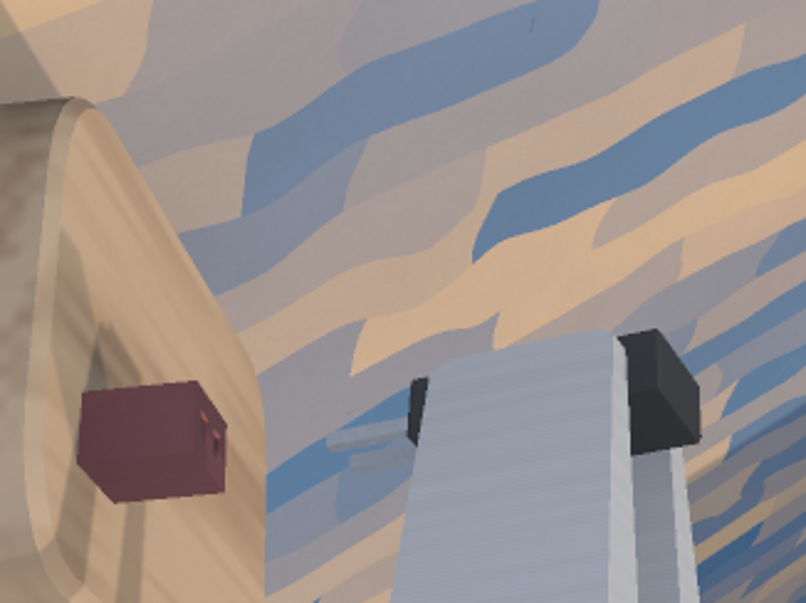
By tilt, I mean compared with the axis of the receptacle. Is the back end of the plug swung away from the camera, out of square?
No

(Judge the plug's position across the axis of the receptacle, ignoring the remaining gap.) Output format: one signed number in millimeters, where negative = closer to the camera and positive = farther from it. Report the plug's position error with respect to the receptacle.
2

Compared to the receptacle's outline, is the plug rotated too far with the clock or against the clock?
with

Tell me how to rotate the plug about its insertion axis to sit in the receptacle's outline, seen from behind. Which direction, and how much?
Counterclockwise, 9 degrees

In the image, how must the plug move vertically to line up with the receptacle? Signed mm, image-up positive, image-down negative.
+2 mm

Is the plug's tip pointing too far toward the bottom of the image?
Yes

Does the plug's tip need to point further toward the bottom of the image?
No

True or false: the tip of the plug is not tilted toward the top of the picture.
True
